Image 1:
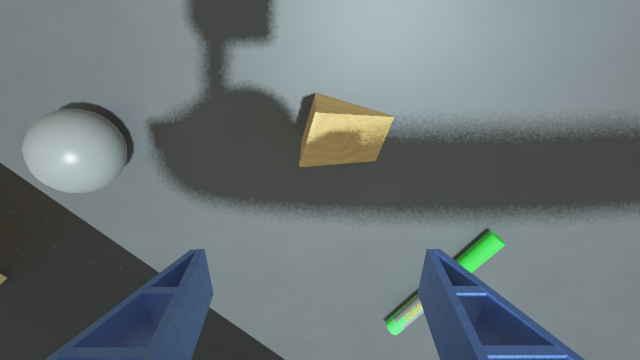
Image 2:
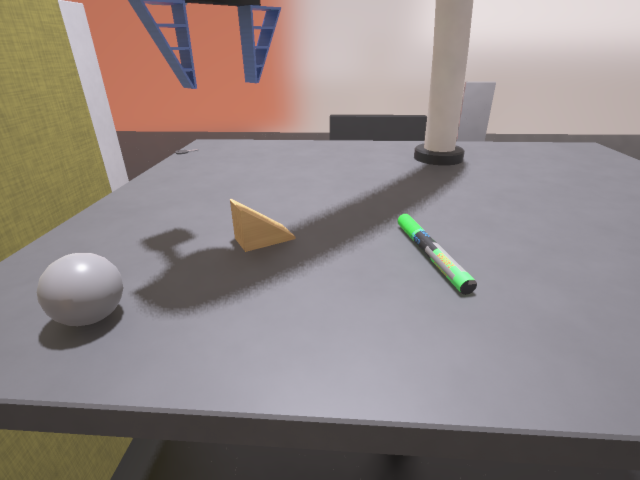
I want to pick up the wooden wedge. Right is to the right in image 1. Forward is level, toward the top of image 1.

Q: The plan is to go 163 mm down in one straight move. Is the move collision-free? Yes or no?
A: No
